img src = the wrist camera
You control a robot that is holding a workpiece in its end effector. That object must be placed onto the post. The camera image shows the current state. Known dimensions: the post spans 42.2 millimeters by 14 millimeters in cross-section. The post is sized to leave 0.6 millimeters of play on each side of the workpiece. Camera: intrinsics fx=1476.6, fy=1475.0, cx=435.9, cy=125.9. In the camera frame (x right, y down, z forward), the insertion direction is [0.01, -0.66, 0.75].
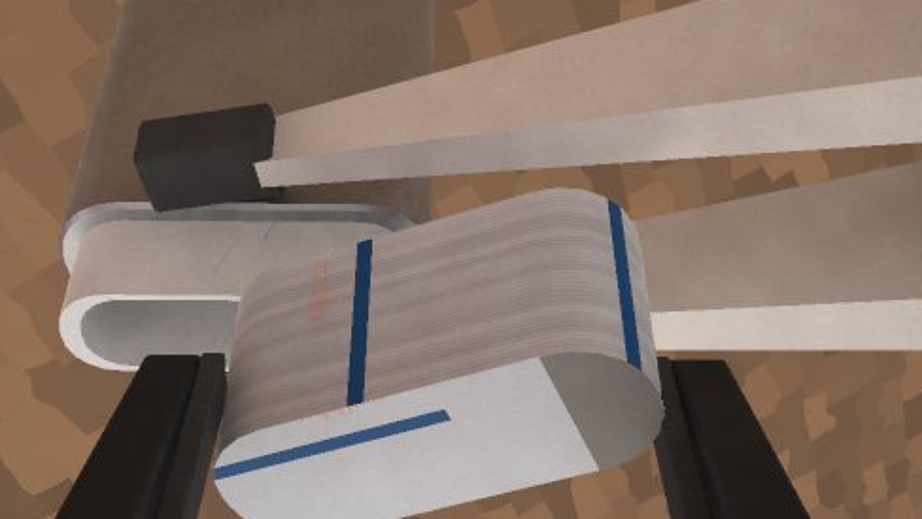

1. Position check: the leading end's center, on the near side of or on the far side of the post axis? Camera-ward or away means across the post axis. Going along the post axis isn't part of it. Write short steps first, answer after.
Leading end at (435, 283), post at (234, 334)
Gap along the axis ≈ 4.7 mm
Pushed straight on, it lands at (435, 253)
Its miss has a component of 95.6 px to the near side
Scale that way ≈ 5.7 px/mm
Offset = 95.6 / 5.7 = 16.8 mm
So: near side

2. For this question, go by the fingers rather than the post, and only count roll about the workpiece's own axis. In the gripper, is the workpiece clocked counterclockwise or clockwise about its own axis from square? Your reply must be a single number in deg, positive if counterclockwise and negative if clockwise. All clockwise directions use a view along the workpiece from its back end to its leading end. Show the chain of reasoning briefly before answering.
Across its leading end, its midline runs from (250, 335) to (634, 227)
Square in the fingers, that would run from (228, 281) to (642, 284)
So it's rolled about 22° counterclockwise
So: 22

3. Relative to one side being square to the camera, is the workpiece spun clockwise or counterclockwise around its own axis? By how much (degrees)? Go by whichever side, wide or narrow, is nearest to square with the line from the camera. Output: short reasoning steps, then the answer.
Across its leading end, its midline runs from (250, 335) to (634, 227)
Square to the camera, that would run from (228, 281) to (642, 285)
So it's rolled about 22° counterclockwise
So: counterclockwise, 22 degrees

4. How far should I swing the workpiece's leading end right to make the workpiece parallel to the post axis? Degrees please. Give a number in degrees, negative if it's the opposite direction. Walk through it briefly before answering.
Leading end at (435, 283)
20 mm back along its center line: (434, 424)
If it were straight, that would be at (434, 427)
The difference has a component of 0.6 px left
At about 9.77 px/mm, that's 0.6 / 9.77 = 0.1 mm
Its back end leans asin(0.1 / 20) = 0° that way
So: 0

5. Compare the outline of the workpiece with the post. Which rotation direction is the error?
Counterclockwise

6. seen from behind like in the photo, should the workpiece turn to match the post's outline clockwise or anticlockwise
clockwise

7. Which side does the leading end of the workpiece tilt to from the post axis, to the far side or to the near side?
far side

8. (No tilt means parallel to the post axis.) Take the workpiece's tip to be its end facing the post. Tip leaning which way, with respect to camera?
Away from the camera.
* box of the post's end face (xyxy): [59, 294, 407, 372]
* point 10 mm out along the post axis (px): (224, 400)
